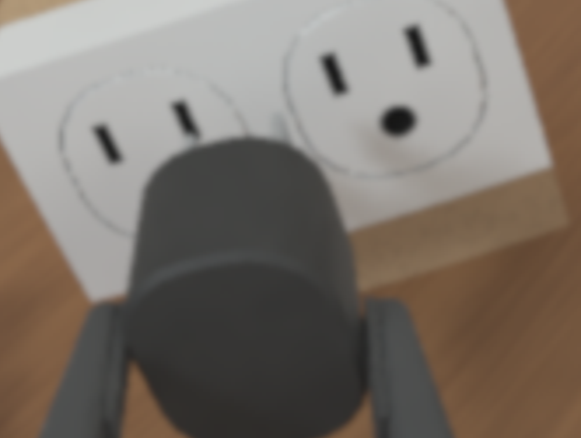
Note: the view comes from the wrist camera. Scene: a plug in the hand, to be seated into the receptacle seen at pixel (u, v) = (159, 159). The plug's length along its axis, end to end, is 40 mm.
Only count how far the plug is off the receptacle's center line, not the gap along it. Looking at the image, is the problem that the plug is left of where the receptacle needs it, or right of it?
It's right of it.
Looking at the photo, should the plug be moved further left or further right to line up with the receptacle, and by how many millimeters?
Further left, 13.3 mm
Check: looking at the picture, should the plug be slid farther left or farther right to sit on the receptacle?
Farther left
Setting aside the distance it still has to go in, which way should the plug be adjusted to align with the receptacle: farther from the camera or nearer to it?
Farther
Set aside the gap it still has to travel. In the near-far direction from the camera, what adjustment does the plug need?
Move it farther from the camera.
